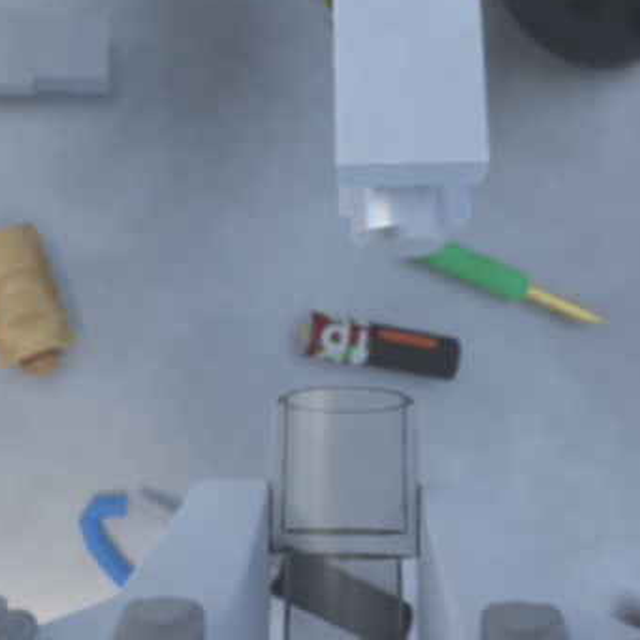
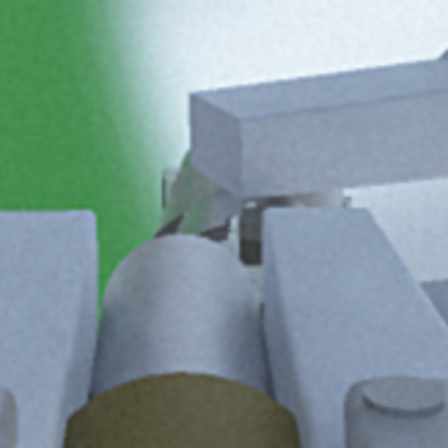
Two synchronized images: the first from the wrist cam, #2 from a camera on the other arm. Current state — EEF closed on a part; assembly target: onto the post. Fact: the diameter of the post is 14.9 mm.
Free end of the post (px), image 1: (401, 248)
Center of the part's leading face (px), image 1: (345, 400)
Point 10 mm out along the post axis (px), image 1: (404, 315)
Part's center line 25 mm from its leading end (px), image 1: (343, 603)
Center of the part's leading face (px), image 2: (242, 311)
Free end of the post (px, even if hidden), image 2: (180, 307)
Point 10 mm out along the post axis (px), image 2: (180, 272)
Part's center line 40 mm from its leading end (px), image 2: (254, 216)
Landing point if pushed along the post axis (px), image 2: (253, 398)
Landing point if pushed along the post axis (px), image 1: (342, 237)
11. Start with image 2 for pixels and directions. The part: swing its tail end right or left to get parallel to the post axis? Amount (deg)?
Left, 5°
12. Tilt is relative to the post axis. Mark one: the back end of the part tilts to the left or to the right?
right
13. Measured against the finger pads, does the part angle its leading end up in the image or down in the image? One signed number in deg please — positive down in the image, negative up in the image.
0
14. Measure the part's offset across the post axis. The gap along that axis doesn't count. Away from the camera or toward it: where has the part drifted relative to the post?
Away from it
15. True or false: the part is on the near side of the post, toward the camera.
False
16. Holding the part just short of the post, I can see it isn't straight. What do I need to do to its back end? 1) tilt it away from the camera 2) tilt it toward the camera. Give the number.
2
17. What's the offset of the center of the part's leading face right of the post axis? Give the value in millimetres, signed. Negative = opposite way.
+6.2
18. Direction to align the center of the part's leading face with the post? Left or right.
Left
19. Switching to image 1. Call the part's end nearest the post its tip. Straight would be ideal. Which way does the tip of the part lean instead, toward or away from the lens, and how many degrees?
Away from the lens, 5°
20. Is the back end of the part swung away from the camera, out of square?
No
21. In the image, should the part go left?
No
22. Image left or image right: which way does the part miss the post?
Image left
